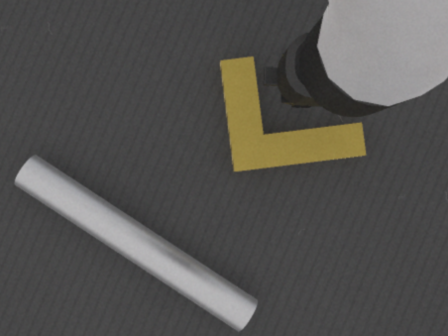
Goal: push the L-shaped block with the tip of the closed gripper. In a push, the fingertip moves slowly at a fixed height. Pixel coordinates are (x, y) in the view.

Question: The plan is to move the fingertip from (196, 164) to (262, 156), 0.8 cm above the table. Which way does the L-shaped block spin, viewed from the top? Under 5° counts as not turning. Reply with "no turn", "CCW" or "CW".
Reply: CCW
